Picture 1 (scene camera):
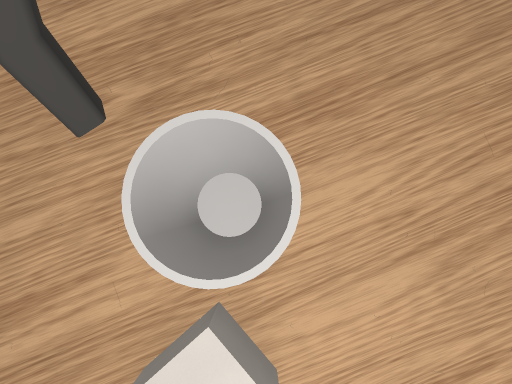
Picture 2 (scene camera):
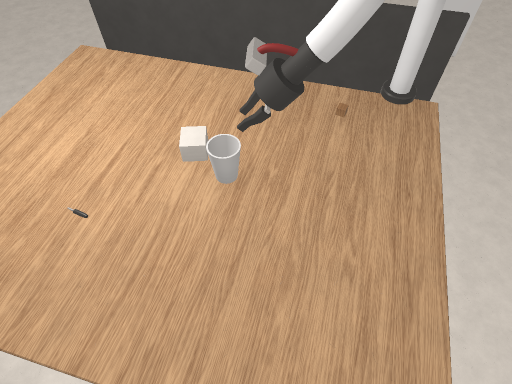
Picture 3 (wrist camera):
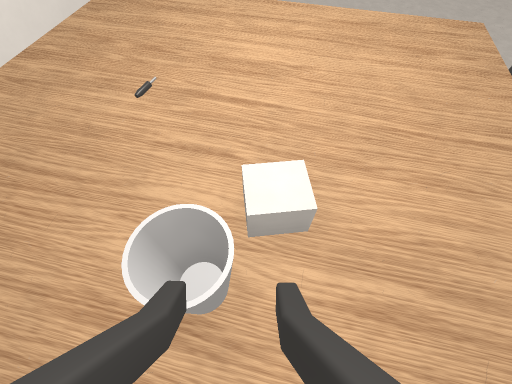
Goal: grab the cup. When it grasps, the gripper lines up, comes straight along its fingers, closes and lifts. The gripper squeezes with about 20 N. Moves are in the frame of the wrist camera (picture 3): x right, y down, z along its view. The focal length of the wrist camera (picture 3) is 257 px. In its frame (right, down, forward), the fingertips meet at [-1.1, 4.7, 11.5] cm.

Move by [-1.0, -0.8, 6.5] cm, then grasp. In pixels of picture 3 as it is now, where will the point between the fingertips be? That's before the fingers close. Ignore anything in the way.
[226, 248]

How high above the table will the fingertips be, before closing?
7.6 cm

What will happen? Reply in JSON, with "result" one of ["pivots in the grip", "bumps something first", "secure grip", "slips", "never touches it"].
{"result": "secure grip"}
